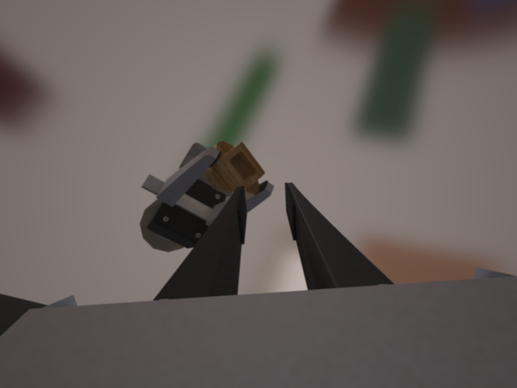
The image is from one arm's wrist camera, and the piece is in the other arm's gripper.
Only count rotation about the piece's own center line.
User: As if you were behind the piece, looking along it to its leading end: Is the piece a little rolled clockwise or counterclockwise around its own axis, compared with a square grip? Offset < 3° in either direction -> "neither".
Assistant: Counterclockwise
